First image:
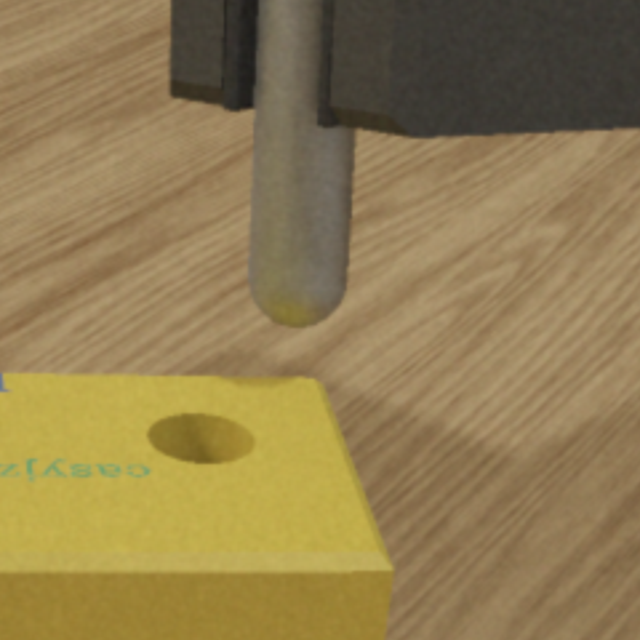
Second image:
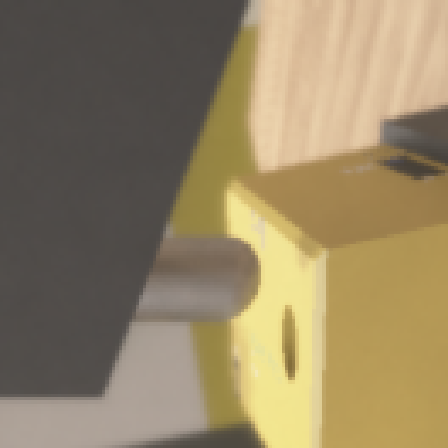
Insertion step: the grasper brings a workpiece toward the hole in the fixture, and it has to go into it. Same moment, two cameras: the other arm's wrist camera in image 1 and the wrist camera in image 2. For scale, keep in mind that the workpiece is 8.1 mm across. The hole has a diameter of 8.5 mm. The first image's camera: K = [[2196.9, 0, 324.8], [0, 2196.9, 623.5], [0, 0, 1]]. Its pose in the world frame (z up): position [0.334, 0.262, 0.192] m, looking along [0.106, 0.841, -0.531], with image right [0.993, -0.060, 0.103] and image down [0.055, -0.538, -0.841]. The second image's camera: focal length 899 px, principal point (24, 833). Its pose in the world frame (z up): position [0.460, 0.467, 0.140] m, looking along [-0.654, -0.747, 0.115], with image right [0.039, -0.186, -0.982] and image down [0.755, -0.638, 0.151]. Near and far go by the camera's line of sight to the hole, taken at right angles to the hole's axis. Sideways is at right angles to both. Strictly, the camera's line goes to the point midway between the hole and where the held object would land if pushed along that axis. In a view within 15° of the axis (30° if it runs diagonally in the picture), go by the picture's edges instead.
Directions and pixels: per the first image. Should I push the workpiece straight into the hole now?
Not yet. Swing the workpiece's tail end 3° right and 11° to the near side, pivoting on its tip. Move the workpiece 6.7 mm left and 11.2 mm to the near side. Then slide it straight in.

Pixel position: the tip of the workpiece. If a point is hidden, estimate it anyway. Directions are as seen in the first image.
(295, 325)

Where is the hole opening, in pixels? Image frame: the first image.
(201, 438)

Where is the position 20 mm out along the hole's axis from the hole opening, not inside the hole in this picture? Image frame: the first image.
(221, 198)

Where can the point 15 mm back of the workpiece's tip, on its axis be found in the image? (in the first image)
(304, 141)

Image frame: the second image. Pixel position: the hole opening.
(289, 343)

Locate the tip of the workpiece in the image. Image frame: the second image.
(259, 279)

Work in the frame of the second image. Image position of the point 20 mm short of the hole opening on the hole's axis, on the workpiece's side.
(128, 377)

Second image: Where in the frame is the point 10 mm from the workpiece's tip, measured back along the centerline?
(168, 279)

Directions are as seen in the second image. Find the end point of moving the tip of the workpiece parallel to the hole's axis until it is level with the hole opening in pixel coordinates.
(308, 269)

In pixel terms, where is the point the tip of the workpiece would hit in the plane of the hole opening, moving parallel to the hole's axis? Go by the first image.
(289, 383)

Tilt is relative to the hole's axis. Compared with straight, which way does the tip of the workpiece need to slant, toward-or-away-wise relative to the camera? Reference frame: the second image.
Toward the camera

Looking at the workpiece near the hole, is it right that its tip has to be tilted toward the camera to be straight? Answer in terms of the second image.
Yes
